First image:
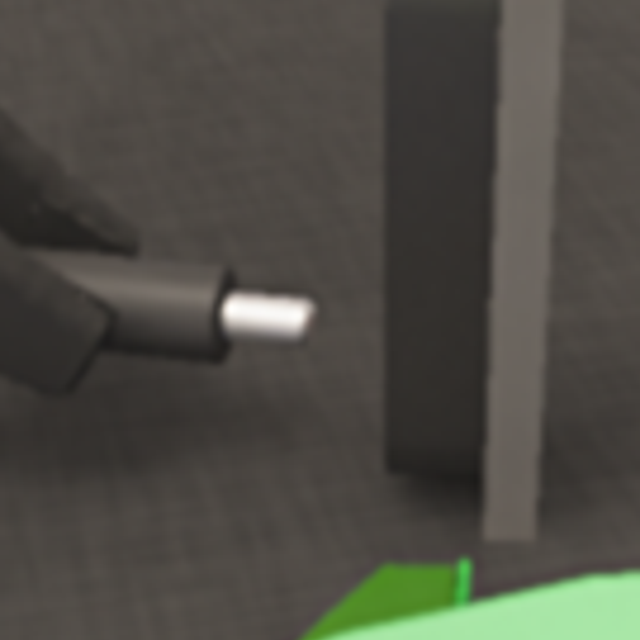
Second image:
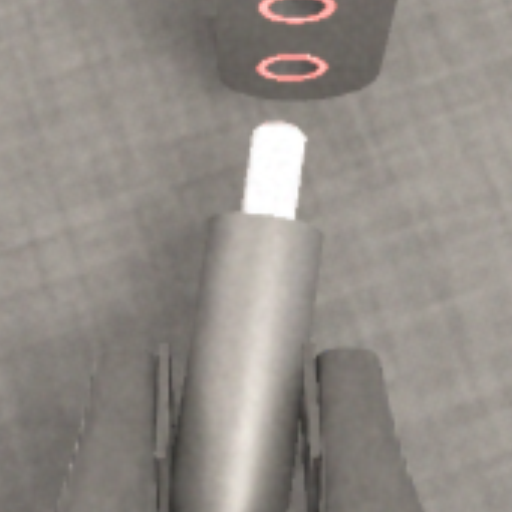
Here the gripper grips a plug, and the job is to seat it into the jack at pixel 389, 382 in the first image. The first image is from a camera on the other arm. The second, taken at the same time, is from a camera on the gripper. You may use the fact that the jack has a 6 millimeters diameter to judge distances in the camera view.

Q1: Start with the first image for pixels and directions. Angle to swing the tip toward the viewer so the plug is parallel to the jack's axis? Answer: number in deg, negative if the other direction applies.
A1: -8

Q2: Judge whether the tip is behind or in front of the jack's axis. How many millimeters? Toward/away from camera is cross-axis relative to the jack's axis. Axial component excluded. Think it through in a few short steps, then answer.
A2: The first image: tip at (312, 325), jack at (389, 382)
The second image: tip at (280, 127), jack at (292, 67)
Let g be the gap along the axis, d the offset away from the first image's camera, and s the offset downward in the first image
s ≈ -6.6 mm
In the first image it looks 9.4 mm out along the axis: 1.0 g - 0.05 d = 9.4
In the second image it looks -1.4 mm across the axis (right is positive): -0.87 d + 0.49 s = -1.4
Solving: g = 9.3 mm, d = -2.1 mm
Answer: in front, 2.1 mm

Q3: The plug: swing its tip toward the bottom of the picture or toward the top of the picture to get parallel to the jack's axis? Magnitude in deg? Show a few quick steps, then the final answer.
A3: Tip at (312, 325)
20 mm back along its center line: (155, 309)
If it were straight, that would be at (149, 320)
The difference has a component of 12.4 px toward the top of the picture
At about 8.2 px/mm, that's 12.4 / 8.2 = 1.5 mm
Its tail end leans asin(1.5 / 20) = 4° that way, so its tip points toward the bottom of the picture
Answer: up, 4°
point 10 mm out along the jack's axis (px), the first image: (307, 379)
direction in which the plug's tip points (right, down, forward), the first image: [0.99, 0.11, -0.12]
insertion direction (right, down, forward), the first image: [1.00, 0.03, 0.01]
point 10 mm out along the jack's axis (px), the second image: (294, 153)
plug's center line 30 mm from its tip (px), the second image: (239, 414)
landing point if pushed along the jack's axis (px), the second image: (278, 45)
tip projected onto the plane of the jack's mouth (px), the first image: (390, 327)
